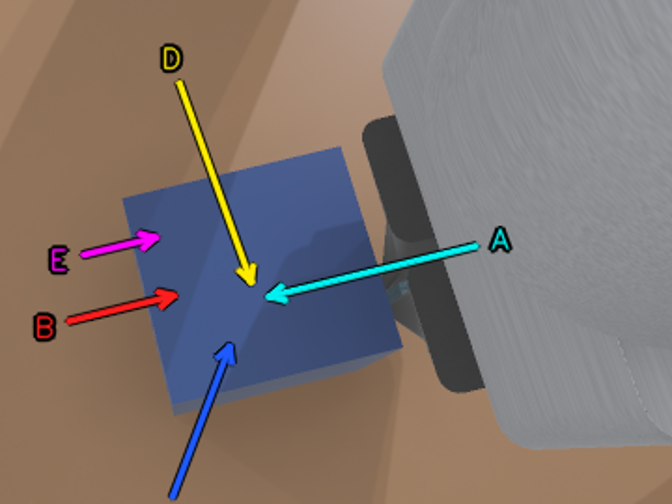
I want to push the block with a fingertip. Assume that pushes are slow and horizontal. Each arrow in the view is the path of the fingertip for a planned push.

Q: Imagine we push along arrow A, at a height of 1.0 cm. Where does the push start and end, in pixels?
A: From (475, 246) to (269, 296)

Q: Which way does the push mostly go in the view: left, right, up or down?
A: left

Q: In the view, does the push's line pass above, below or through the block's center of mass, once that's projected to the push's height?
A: Through it

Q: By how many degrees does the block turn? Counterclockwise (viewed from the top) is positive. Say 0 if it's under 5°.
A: 0
